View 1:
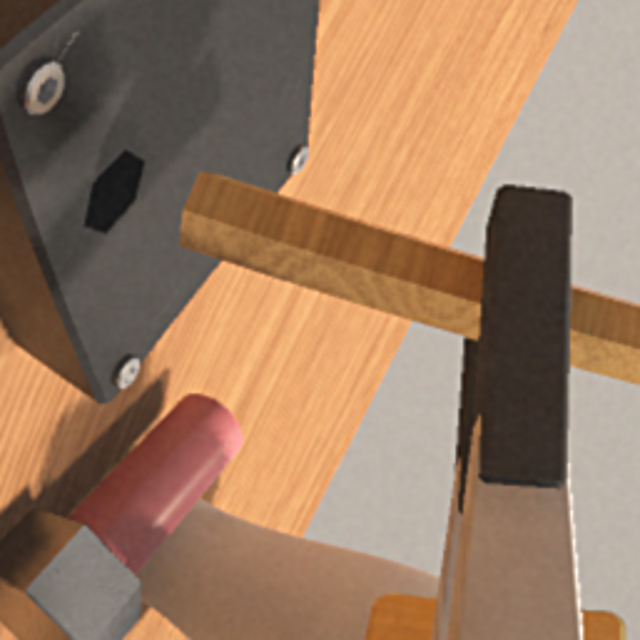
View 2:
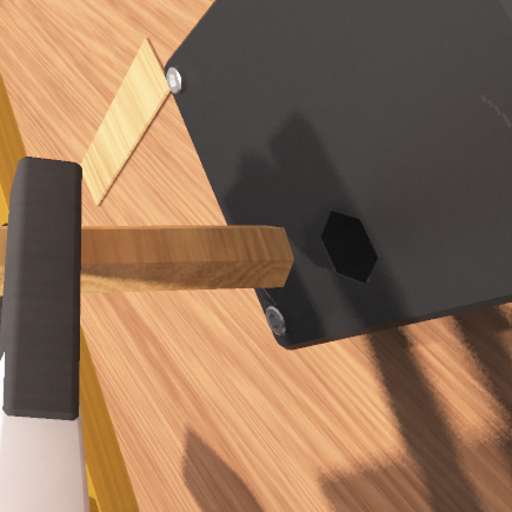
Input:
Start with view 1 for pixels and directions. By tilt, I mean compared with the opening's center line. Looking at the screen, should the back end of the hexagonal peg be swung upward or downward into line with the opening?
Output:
downward
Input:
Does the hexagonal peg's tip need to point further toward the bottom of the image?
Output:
No
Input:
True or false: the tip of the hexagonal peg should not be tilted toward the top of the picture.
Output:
False
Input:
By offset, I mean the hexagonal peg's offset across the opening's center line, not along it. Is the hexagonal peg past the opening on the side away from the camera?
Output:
No
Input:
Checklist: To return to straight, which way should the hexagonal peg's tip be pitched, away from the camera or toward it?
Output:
The tip should be pitched 9.4° away from the camera.
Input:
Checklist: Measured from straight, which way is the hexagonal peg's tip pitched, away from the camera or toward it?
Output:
The tip is pitched 9.4° toward the camera.
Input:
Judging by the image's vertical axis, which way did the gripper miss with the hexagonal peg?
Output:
Up
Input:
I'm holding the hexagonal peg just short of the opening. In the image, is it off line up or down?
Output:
up
